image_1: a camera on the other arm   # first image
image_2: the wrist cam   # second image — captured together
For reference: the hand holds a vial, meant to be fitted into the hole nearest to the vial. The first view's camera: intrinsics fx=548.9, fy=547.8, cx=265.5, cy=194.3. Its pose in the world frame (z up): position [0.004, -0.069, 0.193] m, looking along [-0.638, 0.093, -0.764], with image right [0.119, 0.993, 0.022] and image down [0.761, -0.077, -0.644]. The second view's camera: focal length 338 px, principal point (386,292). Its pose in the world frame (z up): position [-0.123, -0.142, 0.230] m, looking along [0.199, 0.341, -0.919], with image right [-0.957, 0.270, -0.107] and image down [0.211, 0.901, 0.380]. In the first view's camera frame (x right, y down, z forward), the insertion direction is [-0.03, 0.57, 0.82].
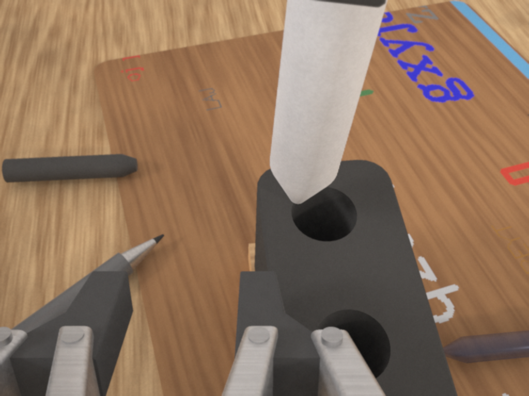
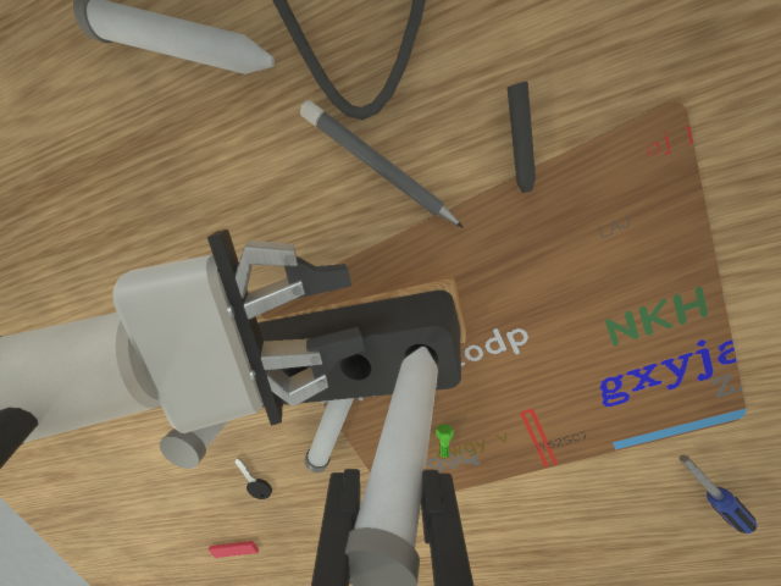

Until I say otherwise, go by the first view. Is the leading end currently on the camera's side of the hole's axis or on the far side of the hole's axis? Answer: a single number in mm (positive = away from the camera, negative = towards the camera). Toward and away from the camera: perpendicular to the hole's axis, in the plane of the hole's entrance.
+1

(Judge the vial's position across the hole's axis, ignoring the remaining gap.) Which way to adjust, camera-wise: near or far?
Near.

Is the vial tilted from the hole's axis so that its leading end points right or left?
Left

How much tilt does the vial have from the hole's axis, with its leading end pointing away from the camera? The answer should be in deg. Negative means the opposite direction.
+1

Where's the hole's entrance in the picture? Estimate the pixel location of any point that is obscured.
(324,213)

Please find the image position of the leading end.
(297,197)

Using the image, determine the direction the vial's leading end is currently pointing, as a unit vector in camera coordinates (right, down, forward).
[-0.06, 0.55, 0.83]

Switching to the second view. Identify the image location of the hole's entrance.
(421,358)

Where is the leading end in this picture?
(423,350)

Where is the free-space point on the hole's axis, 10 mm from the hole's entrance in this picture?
(419,369)

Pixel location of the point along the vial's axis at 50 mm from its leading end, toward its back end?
(409,418)

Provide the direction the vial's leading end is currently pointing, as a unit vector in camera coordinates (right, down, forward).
[0.22, -0.42, 0.88]

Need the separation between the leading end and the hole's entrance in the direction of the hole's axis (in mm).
4 mm

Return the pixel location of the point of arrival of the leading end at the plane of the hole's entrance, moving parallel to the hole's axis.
(424,346)

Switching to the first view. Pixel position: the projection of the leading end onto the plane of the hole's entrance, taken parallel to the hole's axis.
(296,205)

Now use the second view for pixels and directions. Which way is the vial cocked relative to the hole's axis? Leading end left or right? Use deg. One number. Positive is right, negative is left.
+1
